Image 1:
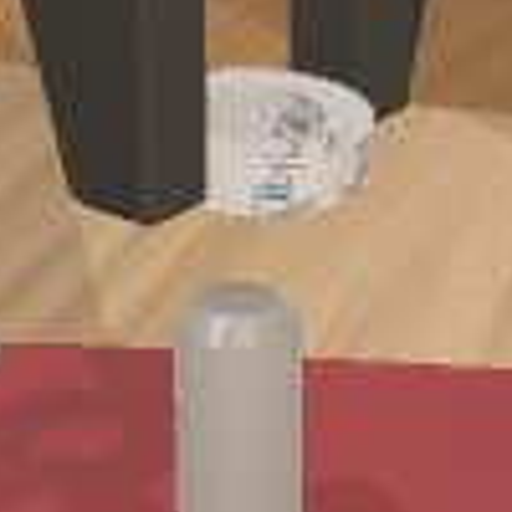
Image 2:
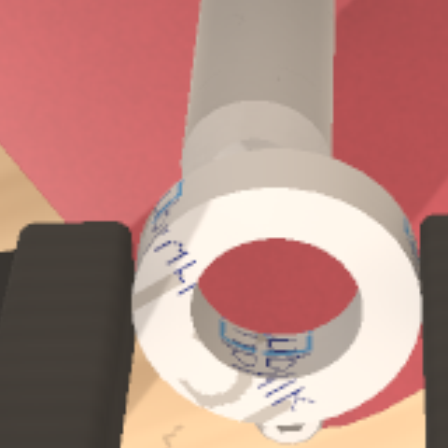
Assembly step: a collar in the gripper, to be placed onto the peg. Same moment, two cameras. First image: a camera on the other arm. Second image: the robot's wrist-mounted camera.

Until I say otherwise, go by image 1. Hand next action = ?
Swing the collar's back end 2 deg to the left, pivoting on its leading end. Move the collar 1.6 mm to the left and 1.2 mm toward the viewer. Then guide it straight on.
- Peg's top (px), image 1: (237, 298)
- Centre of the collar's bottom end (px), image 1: (255, 169)
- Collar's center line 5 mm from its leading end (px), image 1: (257, 113)
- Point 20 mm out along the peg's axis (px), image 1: (234, 72)
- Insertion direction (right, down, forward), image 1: [0.02, 0.93, 0.36]
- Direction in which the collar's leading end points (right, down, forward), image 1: [-0.02, 0.92, 0.39]
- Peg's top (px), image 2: (255, 180)
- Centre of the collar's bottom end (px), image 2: (278, 266)
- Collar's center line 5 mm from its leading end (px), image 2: (277, 309)
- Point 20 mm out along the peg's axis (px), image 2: (244, 333)
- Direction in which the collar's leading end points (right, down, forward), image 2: [-0.01, -0.55, 0.83]
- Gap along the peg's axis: 11.1 mm
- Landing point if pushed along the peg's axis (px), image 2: (283, 186)
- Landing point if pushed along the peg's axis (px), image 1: (256, 291)
